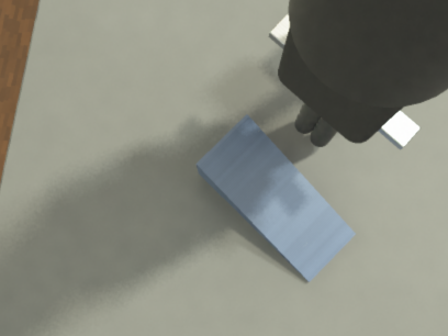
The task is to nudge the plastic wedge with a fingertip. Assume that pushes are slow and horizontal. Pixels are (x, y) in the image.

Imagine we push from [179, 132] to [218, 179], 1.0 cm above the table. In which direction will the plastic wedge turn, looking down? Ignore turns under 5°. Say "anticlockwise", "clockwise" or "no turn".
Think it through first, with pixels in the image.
In the image, it goes mostly down.
The center of mass is at [262, 186].
The push's line passes left of the center of mass.
Pushing down, left of the center of mass, turns it counterclockwise.
Answer: anticlockwise
